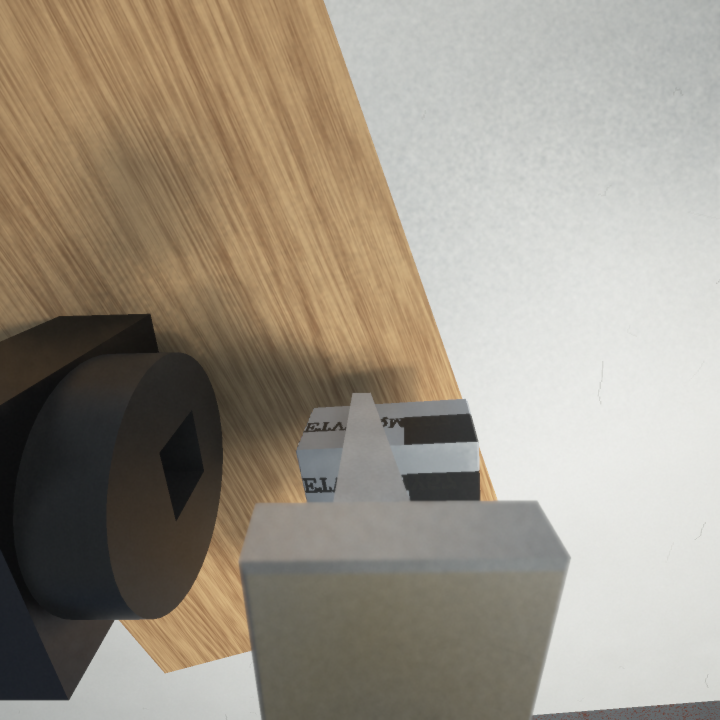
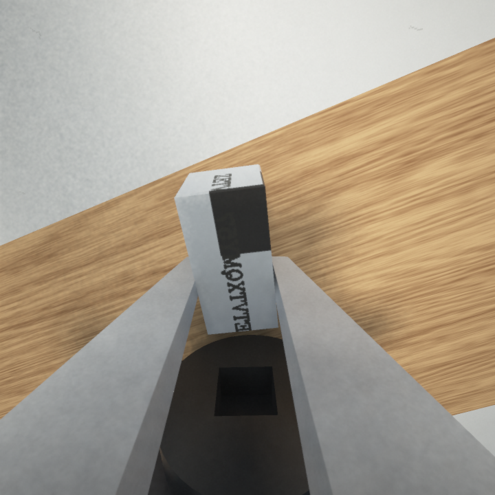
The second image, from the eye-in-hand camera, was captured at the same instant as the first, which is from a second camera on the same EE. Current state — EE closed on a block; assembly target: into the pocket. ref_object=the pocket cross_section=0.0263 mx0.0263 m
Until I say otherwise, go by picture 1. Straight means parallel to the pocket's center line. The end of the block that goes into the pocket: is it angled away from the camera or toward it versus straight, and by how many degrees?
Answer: Away from the camera, 8°
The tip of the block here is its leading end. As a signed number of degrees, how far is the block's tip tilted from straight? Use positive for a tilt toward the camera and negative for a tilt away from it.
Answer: -8°
